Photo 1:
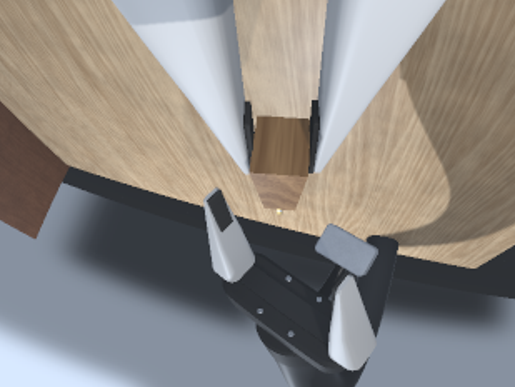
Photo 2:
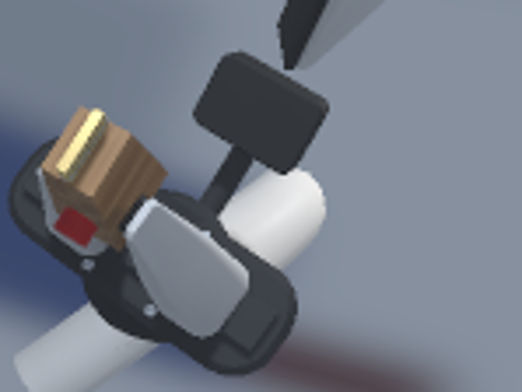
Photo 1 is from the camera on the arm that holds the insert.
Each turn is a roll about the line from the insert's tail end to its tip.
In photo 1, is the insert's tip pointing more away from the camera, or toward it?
Away

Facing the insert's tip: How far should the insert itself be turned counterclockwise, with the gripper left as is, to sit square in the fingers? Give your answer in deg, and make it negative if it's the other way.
-5

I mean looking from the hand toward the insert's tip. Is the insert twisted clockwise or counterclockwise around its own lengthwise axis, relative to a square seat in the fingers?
Clockwise
